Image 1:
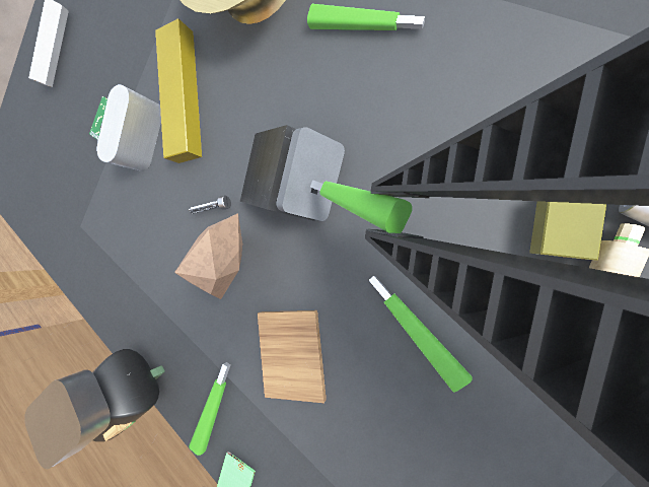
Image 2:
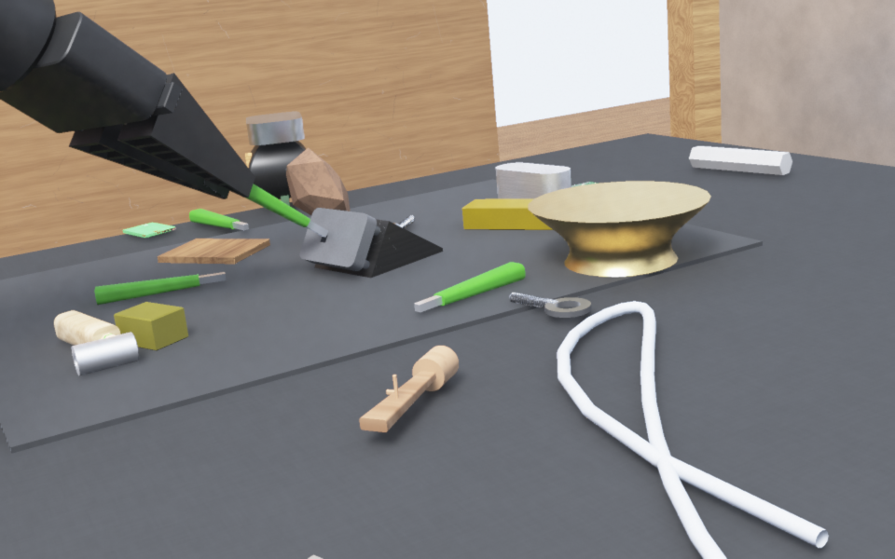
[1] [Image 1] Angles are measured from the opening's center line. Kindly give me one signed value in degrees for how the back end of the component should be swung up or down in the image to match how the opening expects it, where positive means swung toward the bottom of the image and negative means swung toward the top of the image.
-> -7°

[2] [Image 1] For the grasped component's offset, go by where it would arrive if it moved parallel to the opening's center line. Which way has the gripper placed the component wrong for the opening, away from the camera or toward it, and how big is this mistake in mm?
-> Toward the camera, 2.0 mm.

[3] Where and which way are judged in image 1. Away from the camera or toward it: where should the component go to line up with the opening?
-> Away from it

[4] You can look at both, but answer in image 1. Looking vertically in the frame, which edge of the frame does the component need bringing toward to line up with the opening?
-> The bottom edge

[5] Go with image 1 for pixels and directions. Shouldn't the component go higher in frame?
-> No

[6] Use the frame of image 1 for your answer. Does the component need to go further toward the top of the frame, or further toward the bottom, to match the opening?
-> Further toward the bottom

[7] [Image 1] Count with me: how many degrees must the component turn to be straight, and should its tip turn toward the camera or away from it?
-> 7 degrees, toward the camera.

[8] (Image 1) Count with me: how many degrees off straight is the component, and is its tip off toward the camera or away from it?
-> 7 degrees, away from the camera.

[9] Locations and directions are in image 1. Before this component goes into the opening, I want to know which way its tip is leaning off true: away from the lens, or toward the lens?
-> Away from the lens
